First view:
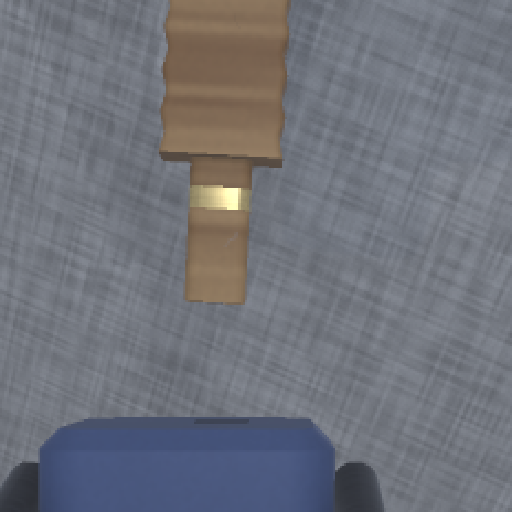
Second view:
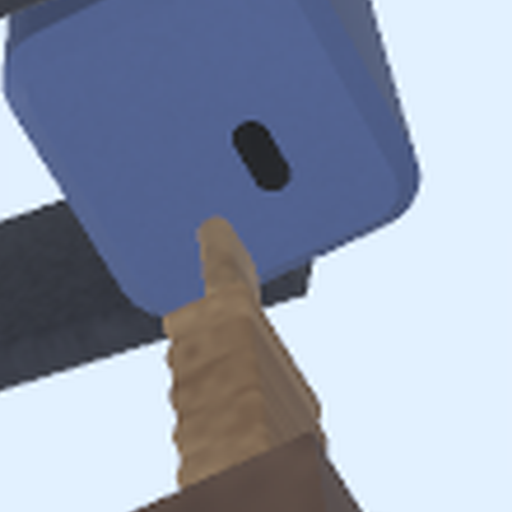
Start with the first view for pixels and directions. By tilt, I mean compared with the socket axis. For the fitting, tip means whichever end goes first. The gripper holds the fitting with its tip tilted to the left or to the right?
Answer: The tip is tilted to the left.
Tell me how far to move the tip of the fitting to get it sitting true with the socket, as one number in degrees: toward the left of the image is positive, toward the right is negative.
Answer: -3°
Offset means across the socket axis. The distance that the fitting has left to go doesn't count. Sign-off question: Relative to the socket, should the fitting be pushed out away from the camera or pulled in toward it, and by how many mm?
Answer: Out away from the camera, 3 mm
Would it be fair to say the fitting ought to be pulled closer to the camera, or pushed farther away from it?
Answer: pushed
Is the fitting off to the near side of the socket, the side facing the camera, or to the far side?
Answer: near
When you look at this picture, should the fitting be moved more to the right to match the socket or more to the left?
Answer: right
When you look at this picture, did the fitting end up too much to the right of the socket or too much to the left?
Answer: left
